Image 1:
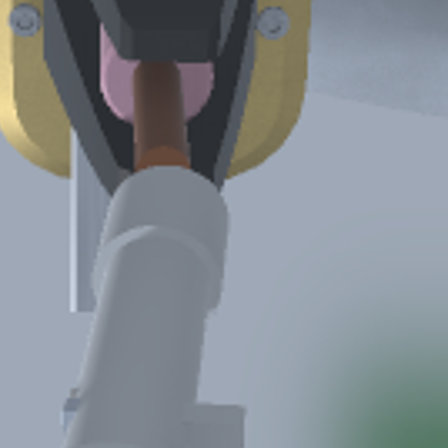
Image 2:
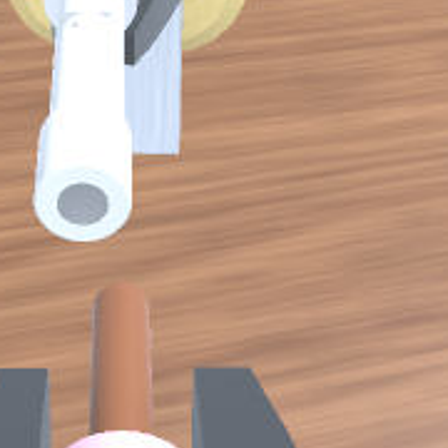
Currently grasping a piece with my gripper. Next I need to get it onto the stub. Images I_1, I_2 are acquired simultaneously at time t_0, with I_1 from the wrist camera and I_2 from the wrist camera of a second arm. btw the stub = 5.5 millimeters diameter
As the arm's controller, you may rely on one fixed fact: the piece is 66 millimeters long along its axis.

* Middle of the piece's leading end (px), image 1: (168, 219)
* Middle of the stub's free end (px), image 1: (163, 171)
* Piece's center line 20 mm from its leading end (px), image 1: (149, 326)
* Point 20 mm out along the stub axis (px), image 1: (169, 261)
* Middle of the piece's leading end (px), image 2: (82, 204)
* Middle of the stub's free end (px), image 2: (120, 307)
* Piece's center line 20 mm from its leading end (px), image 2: (86, 107)
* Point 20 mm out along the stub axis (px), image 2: (120, 205)
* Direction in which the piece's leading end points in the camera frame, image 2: [0.00, 0.62, -0.79]
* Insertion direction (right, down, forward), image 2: [0.00, 0.53, -0.85]
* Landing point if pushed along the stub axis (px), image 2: (78, 306)
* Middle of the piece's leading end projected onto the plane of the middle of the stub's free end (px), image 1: (162, 133)
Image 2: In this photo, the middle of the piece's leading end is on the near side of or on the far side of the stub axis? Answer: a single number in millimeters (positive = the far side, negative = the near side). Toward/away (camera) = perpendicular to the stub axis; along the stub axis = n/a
-0.1
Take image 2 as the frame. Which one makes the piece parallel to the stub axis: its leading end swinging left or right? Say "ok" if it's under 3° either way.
ok
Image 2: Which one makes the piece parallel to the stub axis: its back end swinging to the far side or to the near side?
Far side
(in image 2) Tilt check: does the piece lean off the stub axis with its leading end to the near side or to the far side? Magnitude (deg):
6° to the far side
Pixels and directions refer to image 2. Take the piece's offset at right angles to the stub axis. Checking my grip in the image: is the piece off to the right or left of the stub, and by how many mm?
Left, 4.2 mm
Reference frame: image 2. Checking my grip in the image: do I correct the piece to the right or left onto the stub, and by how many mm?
Right, 4.2 mm
